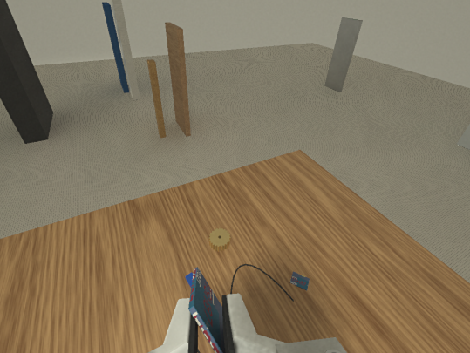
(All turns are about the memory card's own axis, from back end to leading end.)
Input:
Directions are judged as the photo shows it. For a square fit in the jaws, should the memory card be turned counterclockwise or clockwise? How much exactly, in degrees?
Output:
Clockwise, 30°

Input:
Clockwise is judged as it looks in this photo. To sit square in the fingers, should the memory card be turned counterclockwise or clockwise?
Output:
Clockwise

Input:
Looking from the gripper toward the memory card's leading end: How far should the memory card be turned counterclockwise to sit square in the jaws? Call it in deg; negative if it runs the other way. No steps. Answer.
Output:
-30

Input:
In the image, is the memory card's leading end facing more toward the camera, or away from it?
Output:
Away
